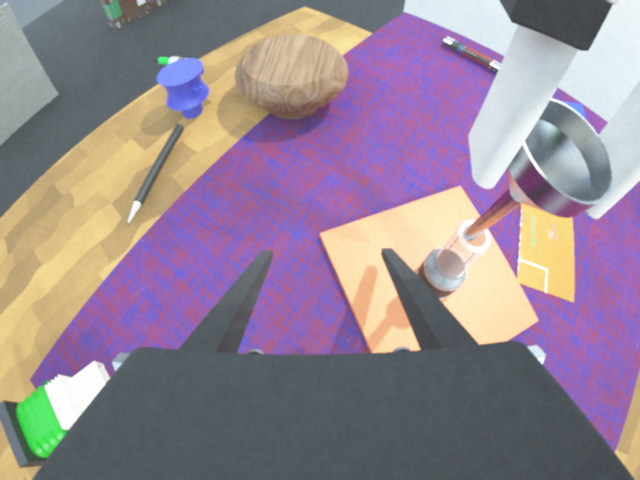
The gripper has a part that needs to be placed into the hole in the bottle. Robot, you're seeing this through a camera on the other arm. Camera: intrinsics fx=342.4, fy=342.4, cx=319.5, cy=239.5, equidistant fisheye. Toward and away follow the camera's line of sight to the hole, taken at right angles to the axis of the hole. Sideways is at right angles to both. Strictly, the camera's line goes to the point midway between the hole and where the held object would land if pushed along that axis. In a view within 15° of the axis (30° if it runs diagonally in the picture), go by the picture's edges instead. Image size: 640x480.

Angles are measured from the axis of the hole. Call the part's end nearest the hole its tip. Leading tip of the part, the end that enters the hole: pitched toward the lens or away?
Away
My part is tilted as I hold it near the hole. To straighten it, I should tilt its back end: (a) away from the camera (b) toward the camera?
a
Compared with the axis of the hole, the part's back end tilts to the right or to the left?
right
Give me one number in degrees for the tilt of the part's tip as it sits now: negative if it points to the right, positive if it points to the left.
+6°
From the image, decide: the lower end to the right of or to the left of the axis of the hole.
left
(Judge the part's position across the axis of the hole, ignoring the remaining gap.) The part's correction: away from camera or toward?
Away from the camera.
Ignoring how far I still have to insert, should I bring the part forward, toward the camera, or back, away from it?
I should bring it back.
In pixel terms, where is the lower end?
(468, 235)
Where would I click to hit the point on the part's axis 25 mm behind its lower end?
(492, 215)
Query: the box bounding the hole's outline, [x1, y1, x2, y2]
[463, 224, 486, 247]
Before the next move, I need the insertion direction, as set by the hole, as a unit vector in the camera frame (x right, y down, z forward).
[-0.02, 0.45, 0.89]
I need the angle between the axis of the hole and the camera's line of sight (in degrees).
38 deg
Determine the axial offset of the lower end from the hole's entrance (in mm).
0.9 mm
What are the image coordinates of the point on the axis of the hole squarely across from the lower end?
(475, 234)
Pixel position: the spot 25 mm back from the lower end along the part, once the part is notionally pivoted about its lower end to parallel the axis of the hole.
(490, 207)
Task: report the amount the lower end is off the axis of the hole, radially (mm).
4.1 mm
